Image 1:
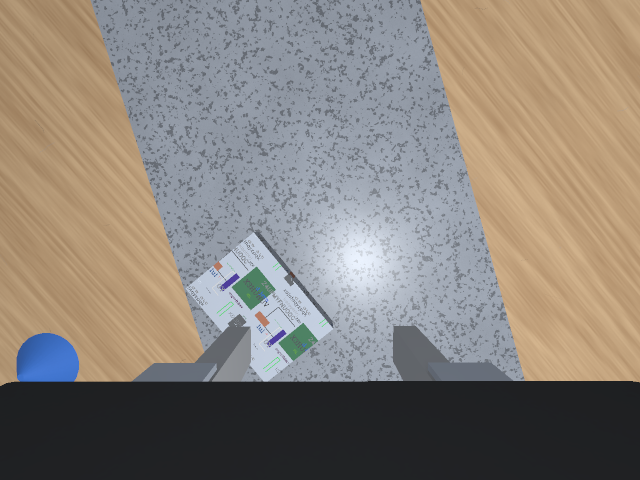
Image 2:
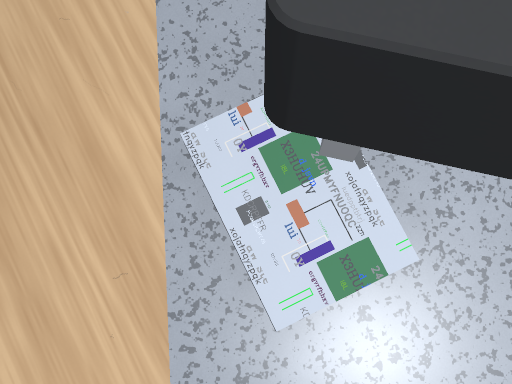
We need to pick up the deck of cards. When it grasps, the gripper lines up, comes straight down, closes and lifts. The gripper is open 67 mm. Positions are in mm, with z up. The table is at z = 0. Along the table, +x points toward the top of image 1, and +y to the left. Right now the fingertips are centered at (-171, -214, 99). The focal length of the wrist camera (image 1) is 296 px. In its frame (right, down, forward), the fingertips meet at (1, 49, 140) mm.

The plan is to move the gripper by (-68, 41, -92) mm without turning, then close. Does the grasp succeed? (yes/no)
no
